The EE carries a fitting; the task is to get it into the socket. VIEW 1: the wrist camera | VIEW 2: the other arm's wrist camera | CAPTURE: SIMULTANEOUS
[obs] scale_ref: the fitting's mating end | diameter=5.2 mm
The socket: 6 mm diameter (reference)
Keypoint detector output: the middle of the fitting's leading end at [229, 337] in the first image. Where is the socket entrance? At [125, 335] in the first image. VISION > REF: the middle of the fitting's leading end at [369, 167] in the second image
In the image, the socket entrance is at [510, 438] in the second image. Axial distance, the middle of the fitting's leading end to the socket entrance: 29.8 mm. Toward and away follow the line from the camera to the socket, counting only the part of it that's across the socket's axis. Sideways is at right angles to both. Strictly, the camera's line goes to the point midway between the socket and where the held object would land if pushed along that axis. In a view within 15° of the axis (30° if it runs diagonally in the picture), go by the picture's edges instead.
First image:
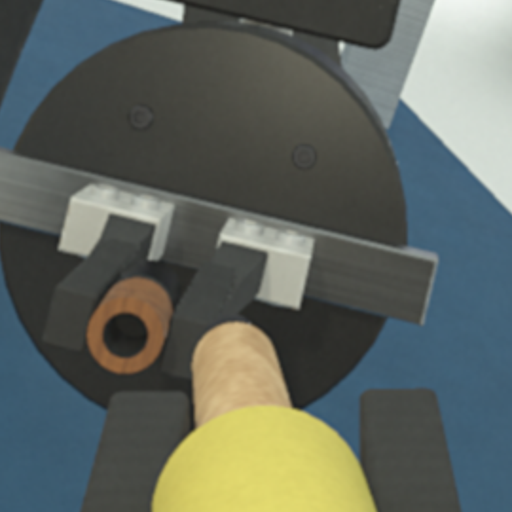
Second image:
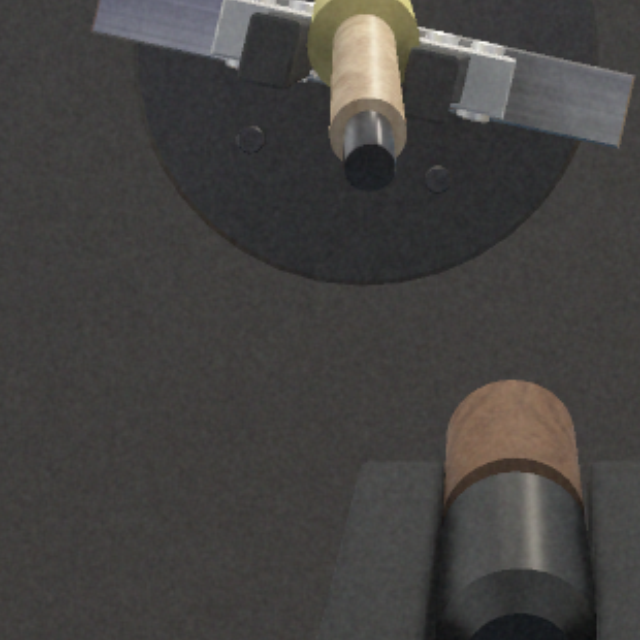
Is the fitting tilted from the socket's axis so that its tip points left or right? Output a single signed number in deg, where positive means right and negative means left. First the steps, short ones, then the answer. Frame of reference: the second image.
Tip at [369, 167]
50 mm back along its center line: [363, 31]
If it were straight, that would be at [403, 45]
The difference has a component of 40.6 px left
At about 7.37 px/mm, that's 40.6 / 7.37 = 5.5 mm
Its back end leans asin(5.5 / 50) = 6° that way, so its tip points right
Answer: 6
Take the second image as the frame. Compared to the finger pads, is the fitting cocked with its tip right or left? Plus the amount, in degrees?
6 degrees right
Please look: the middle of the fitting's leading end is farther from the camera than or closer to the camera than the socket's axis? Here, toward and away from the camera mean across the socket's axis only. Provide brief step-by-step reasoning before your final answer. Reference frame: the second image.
The second image: tip at [369, 167], socket at [510, 438]
The first image: tip at [229, 337], socket at [125, 335]
Let g be the gap along the axis, d the offset away from the second image's camera, and s the offset to the right in the second image
s ≈ -14.5 mm
In the second image it looks 25.7 mm out along the axis: 0.51 g - 0.85 d - 0.12 s = 25.7
In the first image it looks -4.7 mm out along the axis: 0.31 g + 0.89 d + 0.34 s = -4.7
Solving: g = 30.0 mm, d = -10.2 mm
Answer: closer
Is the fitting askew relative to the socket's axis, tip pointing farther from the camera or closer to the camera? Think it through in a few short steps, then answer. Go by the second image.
Tip at [369, 167]
50 mm back along its center line: [363, 31]
If it were straight, that would be at [403, 45]
The difference has a component of 10.4 px closer to the camera
At about 7.11 px/mm, that's 10.4 / 7.11 = 1.5 mm
Its back end leans asin(1.5 / 50) = 2° that way, so its tip points farther from the camera
Answer: farther
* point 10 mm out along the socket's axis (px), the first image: [112, 358]
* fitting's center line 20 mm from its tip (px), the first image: [240, 399]
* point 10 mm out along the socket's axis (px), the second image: [508, 374]
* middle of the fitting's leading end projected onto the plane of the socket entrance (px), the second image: [333, 300]
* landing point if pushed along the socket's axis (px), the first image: [244, 271]
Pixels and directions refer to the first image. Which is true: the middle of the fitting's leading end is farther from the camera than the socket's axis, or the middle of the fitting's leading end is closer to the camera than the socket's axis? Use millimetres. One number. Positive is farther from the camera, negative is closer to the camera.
-13.5
